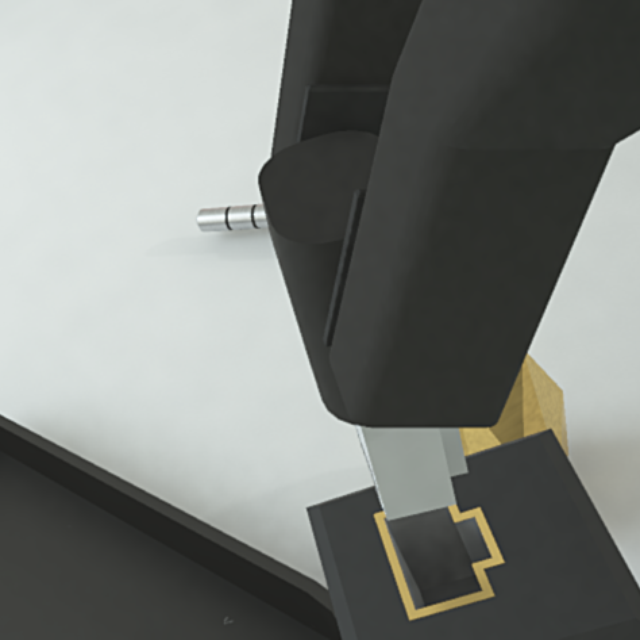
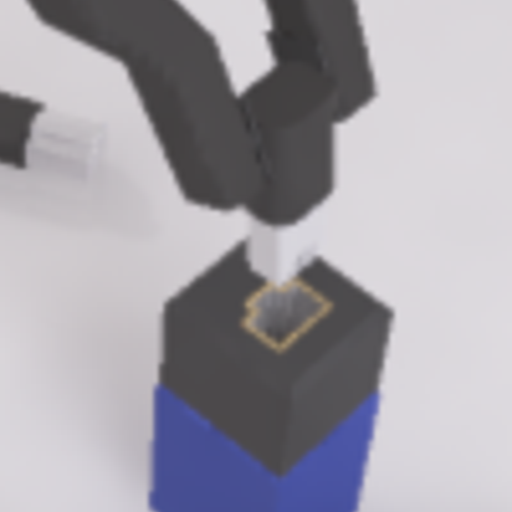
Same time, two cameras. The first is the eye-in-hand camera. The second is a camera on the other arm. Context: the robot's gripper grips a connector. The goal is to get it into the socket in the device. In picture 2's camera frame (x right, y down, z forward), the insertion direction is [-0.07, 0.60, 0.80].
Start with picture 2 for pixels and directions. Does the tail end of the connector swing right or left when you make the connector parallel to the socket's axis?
Right
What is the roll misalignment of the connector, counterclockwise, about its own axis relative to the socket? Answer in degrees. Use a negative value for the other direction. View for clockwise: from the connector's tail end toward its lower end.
0
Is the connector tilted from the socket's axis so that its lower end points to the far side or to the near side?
Near side
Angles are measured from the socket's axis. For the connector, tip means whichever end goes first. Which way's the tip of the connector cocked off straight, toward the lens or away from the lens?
Toward
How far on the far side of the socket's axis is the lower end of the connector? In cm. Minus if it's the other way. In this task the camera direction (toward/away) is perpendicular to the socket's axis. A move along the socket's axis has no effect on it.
0.07
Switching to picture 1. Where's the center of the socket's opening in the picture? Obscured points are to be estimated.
[430, 552]
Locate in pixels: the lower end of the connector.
[404, 468]
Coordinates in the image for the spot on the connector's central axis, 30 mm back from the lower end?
[346, 244]
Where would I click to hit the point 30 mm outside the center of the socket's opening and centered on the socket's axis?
[345, 371]
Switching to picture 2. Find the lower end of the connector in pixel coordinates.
[288, 258]
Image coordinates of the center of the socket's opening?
[286, 314]
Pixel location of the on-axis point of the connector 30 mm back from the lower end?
[286, 125]
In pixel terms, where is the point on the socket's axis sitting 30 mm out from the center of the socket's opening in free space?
[302, 200]
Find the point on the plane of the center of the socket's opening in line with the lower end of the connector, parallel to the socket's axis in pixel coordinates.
[281, 310]
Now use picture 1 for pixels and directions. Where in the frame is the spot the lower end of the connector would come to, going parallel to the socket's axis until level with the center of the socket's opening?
[441, 549]
